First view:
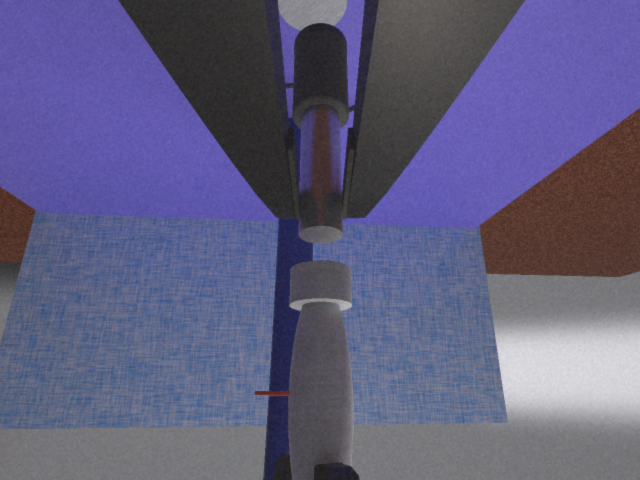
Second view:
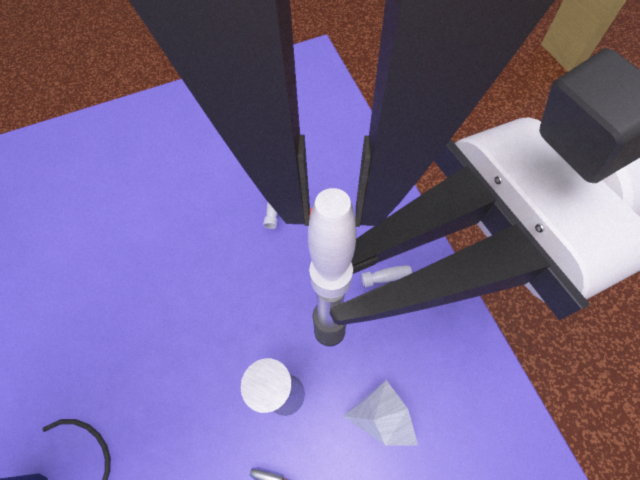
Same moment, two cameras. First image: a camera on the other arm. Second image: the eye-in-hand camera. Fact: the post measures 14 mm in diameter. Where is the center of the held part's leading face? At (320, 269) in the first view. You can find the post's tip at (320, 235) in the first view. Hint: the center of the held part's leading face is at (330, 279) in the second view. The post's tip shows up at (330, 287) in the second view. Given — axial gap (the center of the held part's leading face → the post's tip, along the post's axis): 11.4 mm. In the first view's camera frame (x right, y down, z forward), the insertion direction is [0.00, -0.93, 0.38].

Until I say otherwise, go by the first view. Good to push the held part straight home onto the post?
Yes. It's lined up and straight, so push it straight on.
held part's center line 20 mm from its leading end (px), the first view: (320, 337)
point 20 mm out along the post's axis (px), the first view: (320, 297)
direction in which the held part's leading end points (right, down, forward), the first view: [0.00, -0.93, 0.38]
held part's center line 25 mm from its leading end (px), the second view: (331, 255)
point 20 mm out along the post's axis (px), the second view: (331, 271)
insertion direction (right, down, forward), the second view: [0.02, 0.46, 0.89]
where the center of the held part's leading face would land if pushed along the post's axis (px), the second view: (330, 287)
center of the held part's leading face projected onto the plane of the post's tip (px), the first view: (320, 235)
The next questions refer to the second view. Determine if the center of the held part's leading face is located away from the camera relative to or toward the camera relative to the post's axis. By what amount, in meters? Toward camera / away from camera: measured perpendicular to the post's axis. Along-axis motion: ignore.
0.0000 m
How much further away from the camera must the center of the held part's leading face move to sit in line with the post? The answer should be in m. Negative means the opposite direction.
0.0000
